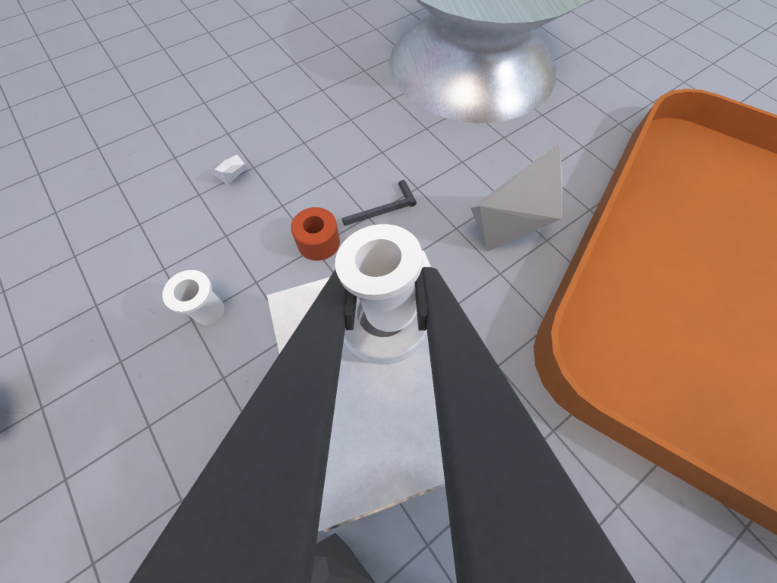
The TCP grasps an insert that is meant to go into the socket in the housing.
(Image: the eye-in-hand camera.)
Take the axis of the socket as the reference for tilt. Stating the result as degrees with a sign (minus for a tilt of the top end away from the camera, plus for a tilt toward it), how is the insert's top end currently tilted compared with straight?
-7°
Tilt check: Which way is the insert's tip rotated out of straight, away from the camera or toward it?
The tip is rotated 7° toward the camera.
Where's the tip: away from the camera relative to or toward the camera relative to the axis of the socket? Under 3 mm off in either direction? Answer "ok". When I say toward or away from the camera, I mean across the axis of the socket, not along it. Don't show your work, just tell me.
ok
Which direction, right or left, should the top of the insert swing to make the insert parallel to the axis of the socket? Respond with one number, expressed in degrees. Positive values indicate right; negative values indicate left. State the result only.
8
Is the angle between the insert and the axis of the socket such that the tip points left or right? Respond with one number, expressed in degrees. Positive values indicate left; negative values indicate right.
-8
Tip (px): (391, 307)
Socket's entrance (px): (383, 312)
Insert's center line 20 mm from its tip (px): (379, 260)
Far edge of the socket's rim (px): (383, 288)
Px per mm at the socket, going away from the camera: 3.5
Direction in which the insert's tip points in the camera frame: [0.13, 0.53, 0.84]
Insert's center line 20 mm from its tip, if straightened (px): (392, 270)
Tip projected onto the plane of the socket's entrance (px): (391, 312)
